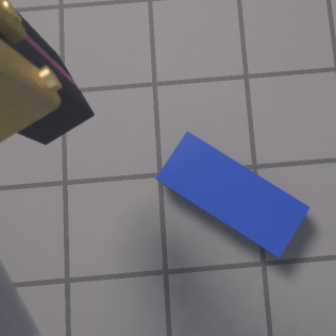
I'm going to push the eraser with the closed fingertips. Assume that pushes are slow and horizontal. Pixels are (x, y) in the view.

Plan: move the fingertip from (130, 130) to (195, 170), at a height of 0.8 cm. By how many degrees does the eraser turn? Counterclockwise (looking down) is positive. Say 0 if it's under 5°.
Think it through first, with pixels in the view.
In the view, it goes mostly right.
The center of mass is at (232, 194).
The push's line passes through the center of mass.
Pushing right, through the center of mass, slides it with almost no turn.
Answer: 0
